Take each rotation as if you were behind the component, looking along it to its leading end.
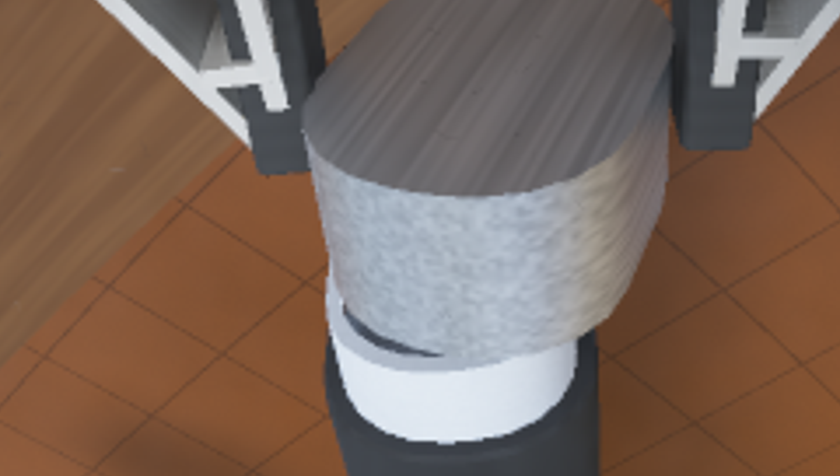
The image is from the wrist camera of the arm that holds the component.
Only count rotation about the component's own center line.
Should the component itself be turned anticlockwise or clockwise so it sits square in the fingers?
anticlockwise
